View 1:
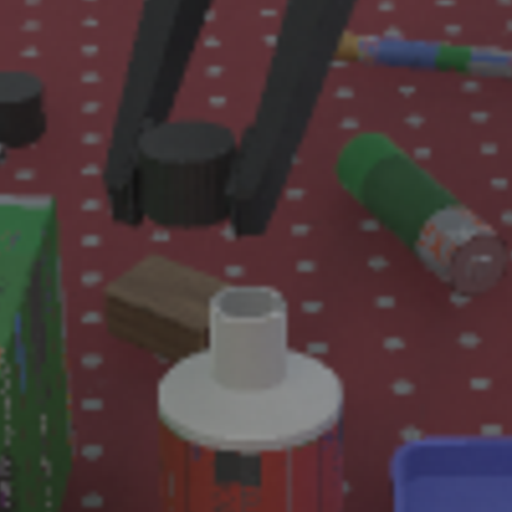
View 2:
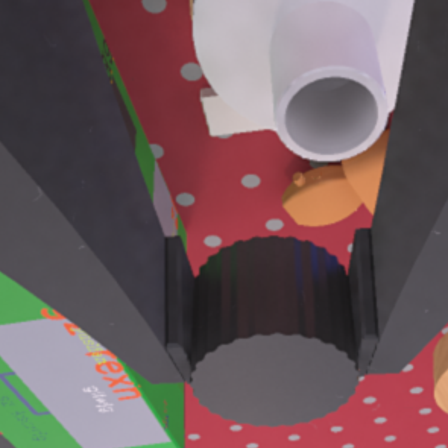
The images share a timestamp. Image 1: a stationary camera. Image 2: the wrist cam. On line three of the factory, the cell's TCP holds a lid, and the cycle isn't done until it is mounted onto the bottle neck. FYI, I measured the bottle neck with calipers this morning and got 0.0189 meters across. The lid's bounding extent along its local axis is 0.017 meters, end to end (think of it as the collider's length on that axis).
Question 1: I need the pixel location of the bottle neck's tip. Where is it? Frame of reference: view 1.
(248, 303)
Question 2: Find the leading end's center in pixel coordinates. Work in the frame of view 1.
(190, 206)
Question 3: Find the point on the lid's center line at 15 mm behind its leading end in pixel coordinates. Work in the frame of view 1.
(187, 149)
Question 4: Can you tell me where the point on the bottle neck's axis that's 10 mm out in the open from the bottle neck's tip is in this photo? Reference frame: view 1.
(247, 266)
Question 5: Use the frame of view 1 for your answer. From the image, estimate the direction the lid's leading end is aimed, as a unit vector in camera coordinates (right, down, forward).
[0.06, 0.96, 0.27]
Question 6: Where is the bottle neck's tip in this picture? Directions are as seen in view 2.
(331, 117)
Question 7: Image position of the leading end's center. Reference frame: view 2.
(271, 289)
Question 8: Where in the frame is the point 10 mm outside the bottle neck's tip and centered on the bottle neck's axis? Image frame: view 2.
(337, 157)
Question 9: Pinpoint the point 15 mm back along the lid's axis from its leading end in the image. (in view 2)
(274, 371)
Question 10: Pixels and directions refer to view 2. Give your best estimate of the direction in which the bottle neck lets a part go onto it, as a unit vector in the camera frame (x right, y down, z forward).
[-0.07, -0.80, 0.60]
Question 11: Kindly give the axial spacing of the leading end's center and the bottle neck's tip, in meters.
0.029 m
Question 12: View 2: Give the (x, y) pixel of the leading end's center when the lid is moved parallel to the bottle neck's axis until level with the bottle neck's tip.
(264, 163)
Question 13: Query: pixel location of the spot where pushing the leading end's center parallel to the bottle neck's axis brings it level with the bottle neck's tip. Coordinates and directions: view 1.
(193, 314)
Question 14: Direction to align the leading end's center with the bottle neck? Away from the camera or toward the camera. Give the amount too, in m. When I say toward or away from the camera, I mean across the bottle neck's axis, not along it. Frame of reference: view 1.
Away, 0.006 m
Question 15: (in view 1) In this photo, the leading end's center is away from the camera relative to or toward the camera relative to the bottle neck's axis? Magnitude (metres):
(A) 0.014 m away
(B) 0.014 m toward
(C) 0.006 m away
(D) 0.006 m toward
D
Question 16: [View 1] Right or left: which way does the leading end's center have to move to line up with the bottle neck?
Right
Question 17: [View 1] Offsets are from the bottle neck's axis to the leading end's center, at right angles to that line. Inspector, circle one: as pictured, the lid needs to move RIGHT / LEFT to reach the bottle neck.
Right
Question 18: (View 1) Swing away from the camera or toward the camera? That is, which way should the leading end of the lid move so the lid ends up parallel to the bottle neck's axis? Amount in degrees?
Toward, 1°
